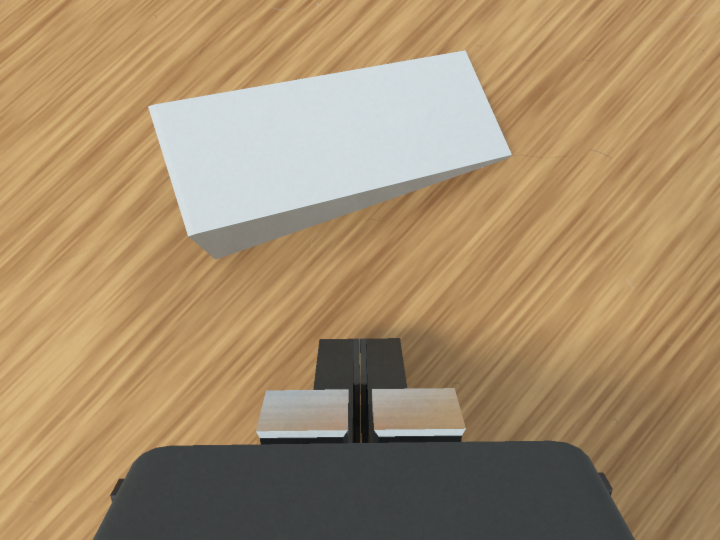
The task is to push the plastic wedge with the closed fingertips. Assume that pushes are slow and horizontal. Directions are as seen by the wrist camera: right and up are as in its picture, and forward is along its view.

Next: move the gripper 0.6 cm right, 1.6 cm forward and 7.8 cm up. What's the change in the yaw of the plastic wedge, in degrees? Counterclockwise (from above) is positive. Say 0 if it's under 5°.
30

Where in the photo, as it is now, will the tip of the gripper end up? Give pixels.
[377, 134]

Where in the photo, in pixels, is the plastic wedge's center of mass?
[301, 154]

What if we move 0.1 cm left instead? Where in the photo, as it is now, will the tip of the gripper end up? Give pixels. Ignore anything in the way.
[356, 369]

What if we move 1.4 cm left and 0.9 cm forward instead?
[317, 364]
